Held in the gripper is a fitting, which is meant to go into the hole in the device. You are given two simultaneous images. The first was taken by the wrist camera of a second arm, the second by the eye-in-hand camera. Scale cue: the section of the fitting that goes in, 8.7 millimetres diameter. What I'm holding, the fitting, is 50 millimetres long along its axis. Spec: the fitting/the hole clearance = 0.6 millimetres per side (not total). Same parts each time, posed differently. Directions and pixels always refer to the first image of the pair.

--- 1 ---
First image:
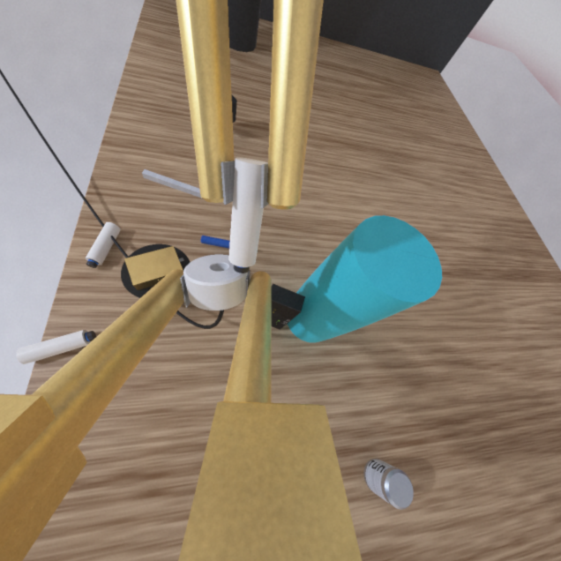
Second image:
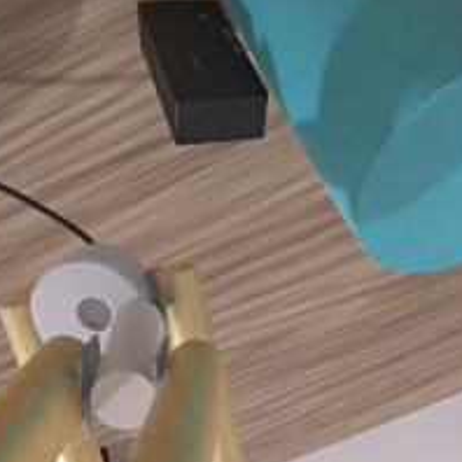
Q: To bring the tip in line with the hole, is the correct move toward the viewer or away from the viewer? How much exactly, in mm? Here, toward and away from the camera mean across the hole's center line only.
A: 5.5 mm away
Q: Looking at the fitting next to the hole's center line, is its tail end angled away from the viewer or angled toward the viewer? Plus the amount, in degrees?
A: 4° toward
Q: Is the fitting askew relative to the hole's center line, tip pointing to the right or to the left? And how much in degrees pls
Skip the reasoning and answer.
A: 7° left
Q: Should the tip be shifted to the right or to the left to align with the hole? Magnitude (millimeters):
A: 11.7 mm left
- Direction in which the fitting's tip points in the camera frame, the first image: [-0.16, 0.78, 0.61]
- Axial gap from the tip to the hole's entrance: 0.7 mm

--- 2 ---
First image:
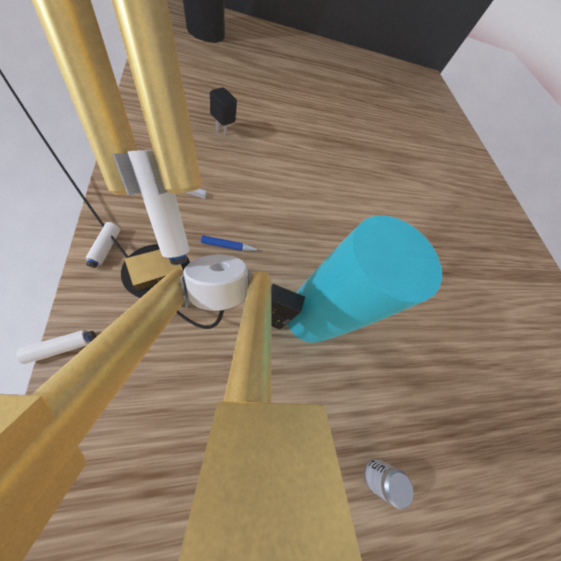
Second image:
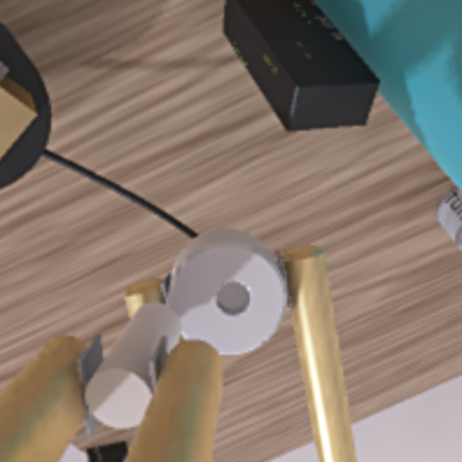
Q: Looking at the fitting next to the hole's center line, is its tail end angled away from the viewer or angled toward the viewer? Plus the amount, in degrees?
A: 4° away
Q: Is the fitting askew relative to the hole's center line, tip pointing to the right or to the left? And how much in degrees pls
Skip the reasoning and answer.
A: 4° right
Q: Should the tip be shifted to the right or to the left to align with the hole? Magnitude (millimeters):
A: 20.7 mm right
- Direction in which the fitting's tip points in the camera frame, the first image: [0.05, 0.84, 0.54]
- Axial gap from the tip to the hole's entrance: 2.3 mm
